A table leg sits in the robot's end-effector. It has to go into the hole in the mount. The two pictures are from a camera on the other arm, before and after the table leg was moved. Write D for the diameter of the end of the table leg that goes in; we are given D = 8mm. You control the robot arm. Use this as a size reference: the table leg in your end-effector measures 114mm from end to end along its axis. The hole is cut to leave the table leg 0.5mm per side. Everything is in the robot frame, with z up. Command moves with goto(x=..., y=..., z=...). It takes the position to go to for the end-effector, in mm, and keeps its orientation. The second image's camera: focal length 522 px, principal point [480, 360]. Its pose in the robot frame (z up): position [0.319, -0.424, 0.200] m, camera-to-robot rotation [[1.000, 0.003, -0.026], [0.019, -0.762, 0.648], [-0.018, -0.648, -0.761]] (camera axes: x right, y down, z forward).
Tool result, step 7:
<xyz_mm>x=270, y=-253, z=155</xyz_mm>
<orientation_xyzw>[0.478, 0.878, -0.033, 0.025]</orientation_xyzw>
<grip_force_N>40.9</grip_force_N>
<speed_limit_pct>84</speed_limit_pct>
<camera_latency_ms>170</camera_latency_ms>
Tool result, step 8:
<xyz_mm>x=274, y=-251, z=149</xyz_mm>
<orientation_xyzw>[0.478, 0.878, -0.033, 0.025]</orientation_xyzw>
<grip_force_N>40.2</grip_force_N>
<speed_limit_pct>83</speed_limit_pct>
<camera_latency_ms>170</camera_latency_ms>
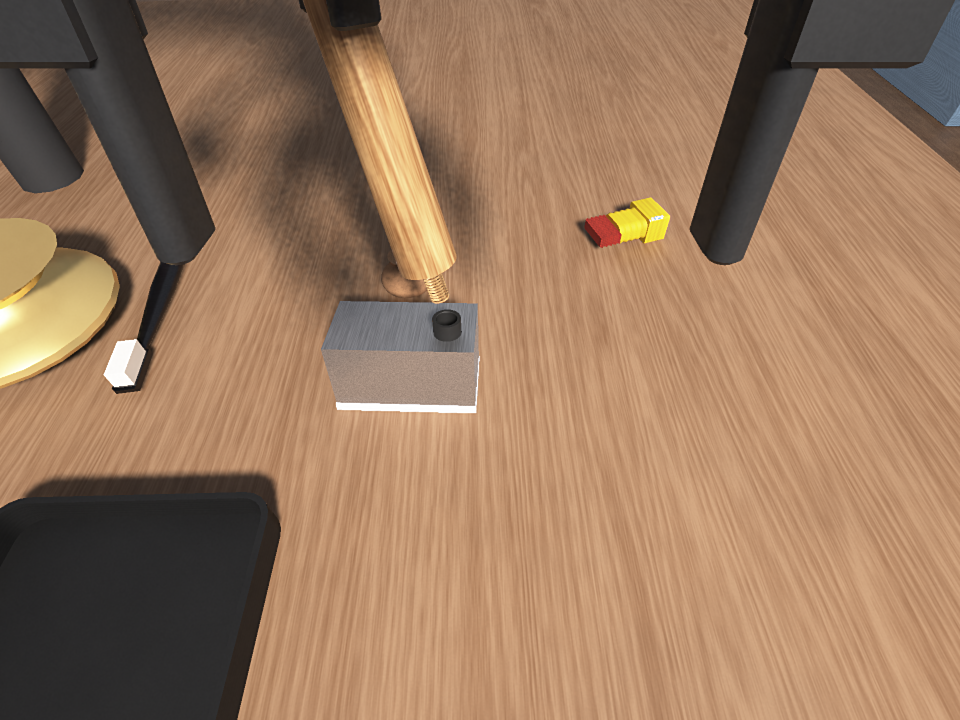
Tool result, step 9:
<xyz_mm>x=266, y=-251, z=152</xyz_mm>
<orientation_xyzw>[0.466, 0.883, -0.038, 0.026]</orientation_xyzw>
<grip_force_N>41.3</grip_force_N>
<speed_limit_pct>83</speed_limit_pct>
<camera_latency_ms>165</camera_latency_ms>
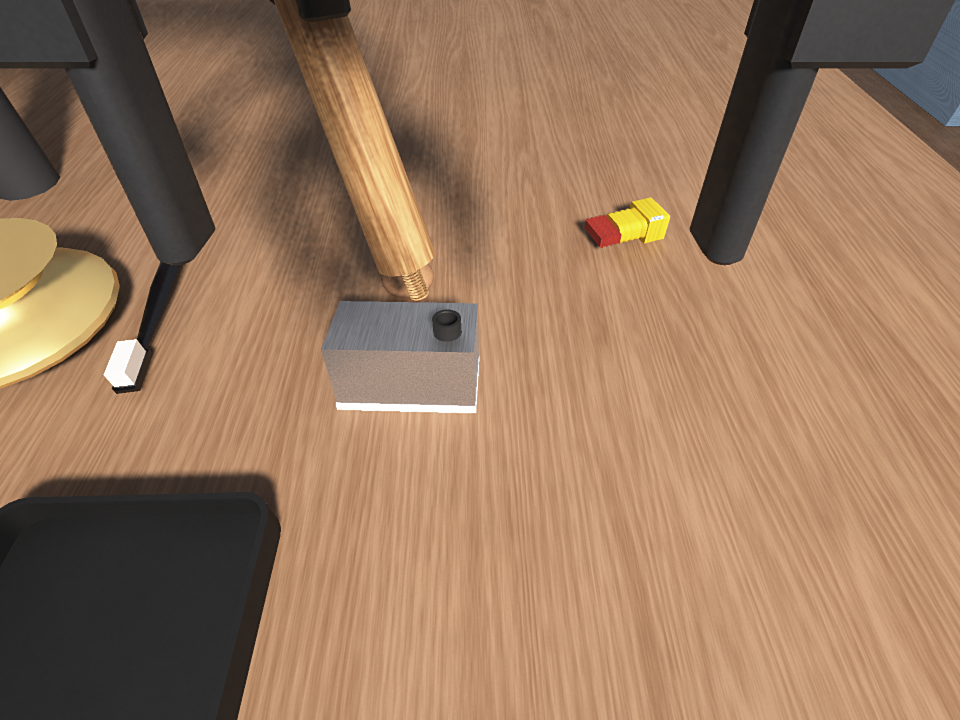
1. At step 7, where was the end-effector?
x=270, y=-253, z=155
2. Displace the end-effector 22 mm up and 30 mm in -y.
goto(x=266, y=-281, z=174)
